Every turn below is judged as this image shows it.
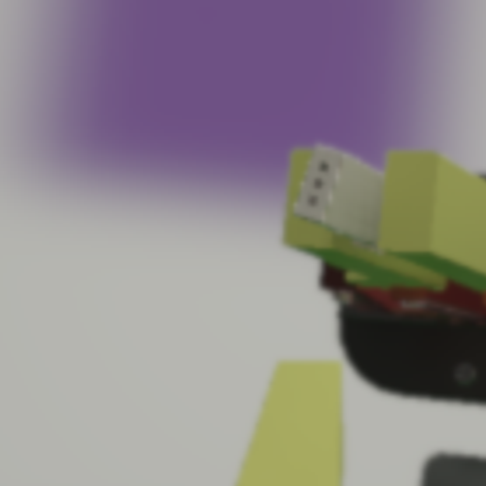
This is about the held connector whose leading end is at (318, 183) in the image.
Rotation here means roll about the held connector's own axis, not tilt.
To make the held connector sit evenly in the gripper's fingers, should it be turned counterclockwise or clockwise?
counterclockwise
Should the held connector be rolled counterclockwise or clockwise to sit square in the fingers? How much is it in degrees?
counterclockwise, 14 deg
